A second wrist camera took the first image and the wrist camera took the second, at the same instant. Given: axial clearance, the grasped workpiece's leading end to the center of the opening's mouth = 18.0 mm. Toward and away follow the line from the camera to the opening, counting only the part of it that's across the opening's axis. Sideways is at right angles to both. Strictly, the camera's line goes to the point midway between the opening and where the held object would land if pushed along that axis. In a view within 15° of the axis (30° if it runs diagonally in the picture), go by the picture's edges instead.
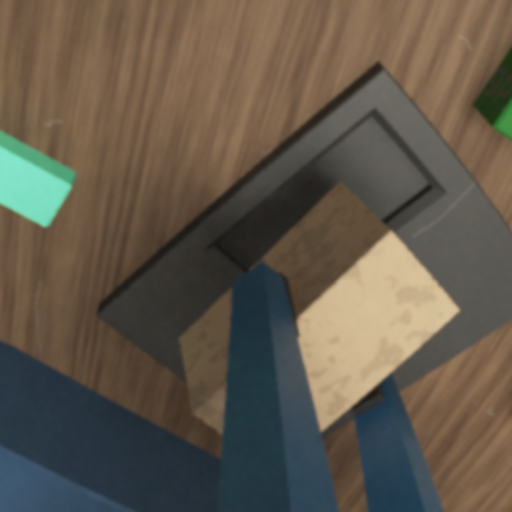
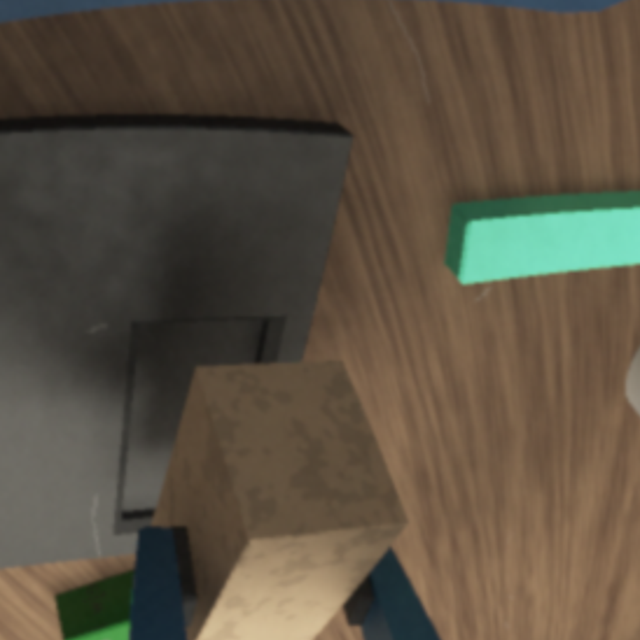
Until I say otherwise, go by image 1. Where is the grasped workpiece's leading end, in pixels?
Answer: [293, 293]

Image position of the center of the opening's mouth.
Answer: [324, 220]

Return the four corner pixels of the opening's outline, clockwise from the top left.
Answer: [214, 251], [373, 119], [435, 192], [280, 308]

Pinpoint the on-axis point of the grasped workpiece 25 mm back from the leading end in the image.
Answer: [326, 356]

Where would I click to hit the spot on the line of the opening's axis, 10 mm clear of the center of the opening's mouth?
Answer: [330, 244]

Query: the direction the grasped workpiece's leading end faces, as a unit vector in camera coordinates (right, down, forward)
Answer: [-0.06, -0.51, 0.86]

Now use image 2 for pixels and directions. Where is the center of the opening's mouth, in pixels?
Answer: [192, 434]

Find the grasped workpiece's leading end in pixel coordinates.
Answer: [234, 457]

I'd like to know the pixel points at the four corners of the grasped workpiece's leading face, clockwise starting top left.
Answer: [195, 365], [342, 359], [261, 522], [147, 534]

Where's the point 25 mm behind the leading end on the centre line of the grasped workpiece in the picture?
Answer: [276, 598]

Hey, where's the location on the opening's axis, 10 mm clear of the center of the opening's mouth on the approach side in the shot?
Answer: [207, 472]

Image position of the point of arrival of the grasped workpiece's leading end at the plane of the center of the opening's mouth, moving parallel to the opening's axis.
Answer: [203, 388]

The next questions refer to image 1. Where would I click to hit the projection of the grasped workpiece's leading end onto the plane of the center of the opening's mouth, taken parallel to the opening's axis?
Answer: [287, 247]

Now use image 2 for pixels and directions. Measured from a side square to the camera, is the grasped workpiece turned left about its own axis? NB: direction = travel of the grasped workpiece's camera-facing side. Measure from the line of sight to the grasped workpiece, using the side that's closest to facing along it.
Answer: No

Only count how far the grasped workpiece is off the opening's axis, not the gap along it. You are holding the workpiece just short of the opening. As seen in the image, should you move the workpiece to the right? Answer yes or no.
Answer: No

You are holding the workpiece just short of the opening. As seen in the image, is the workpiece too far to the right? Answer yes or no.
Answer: Yes

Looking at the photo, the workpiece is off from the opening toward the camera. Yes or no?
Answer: Yes

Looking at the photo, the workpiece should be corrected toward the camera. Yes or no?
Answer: No

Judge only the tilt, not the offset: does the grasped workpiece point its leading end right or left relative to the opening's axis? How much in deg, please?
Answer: Right, 5 degrees

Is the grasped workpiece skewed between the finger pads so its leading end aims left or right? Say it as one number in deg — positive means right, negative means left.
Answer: -9

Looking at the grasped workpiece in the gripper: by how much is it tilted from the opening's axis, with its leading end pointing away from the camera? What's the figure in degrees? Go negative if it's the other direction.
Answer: -12

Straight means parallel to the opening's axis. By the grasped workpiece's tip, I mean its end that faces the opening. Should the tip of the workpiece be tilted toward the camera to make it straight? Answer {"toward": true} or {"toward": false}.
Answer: {"toward": false}
